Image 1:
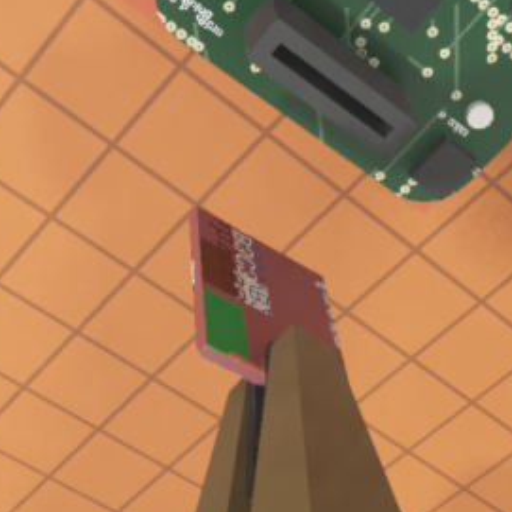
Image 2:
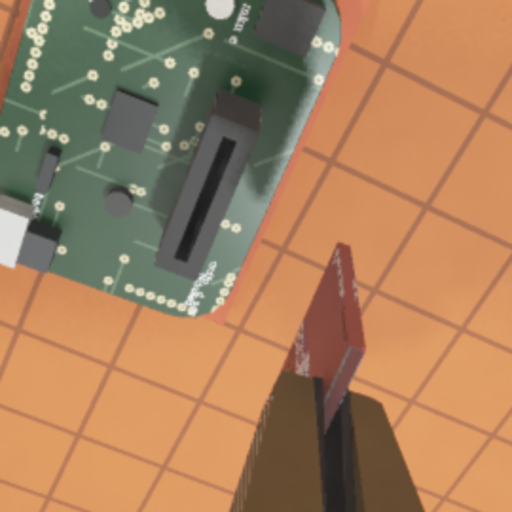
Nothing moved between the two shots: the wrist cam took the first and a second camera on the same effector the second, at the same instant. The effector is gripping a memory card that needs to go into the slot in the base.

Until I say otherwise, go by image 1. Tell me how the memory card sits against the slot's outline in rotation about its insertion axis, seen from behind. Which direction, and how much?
Counterclockwise, 1.9 degrees
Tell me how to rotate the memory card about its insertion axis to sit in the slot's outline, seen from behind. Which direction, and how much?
Clockwise, 1.9 degrees
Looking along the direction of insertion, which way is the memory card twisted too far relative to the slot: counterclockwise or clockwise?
counterclockwise
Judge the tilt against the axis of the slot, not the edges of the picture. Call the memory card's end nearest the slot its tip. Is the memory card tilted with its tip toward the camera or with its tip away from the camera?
It's tilted 1.8° with its tip toward the camera.
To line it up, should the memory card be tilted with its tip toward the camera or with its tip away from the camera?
Tilt it 1.8° with its tip away from the camera.
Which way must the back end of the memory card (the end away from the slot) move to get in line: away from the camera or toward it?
Toward it
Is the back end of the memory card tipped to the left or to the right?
right
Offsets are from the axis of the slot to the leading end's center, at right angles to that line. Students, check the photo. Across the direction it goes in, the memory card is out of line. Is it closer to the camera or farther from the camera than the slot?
Farther
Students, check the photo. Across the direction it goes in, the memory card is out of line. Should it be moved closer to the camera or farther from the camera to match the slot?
Closer
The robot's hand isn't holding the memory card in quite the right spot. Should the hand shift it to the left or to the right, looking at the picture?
It should shift it to the right.
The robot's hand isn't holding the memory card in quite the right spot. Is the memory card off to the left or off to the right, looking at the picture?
It's off to the left.
